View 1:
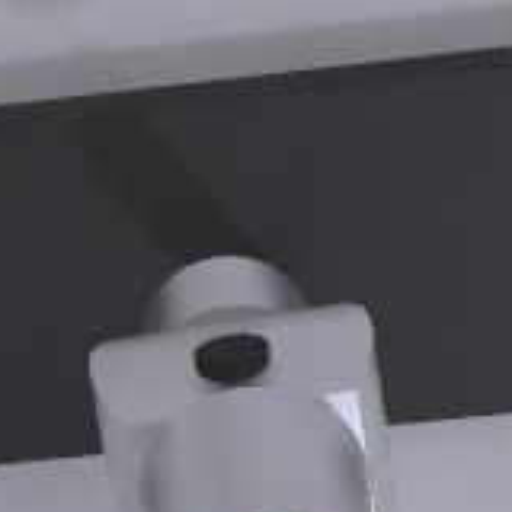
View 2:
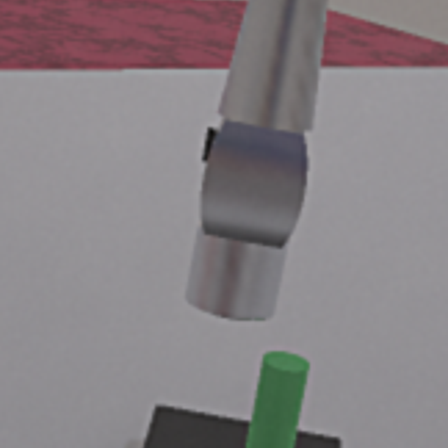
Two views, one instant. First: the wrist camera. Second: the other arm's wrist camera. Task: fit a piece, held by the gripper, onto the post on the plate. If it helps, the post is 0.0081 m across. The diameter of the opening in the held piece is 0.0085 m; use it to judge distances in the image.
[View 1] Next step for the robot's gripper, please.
Swing the piece's tail end 6° left, pivoting on its leading end. Move the piece 2.4 mm right and 10.8 mm away from the camera. Then push it straight on.
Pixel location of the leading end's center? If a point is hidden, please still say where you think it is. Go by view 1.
[227, 338]
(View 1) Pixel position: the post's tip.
[246, 420]
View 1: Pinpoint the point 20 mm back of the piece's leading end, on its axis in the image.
[242, 425]
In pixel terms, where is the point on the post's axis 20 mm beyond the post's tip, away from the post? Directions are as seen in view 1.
[240, 510]
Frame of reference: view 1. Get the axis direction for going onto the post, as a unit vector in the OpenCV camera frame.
[0.05, -0.23, 0.97]
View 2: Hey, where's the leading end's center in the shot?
[229, 306]
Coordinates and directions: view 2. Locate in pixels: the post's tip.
[286, 361]
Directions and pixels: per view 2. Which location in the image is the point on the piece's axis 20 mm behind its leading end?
[251, 190]
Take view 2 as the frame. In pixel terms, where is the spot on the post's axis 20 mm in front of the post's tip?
[307, 250]
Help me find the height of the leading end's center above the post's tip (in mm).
7.9
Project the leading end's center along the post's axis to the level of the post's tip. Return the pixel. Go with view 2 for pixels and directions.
[221, 349]
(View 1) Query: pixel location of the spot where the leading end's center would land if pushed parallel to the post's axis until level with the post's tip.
[230, 309]
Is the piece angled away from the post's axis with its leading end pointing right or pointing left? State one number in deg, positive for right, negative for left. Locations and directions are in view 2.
-1
